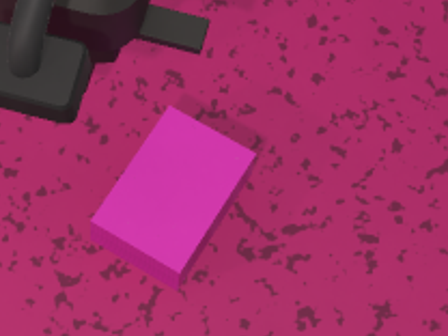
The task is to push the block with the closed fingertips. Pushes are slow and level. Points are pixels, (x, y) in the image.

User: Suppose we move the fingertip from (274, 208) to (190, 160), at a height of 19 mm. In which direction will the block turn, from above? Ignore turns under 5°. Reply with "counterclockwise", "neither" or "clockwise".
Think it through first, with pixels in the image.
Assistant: In the image, it goes mostly left.
The center of mass is at (173, 197). Projected to the push's height, it's at (173, 191).
The push's line passes above the center of mass.
Pushing left, above the center of mass, turns it counterclockwise.
Answer: counterclockwise
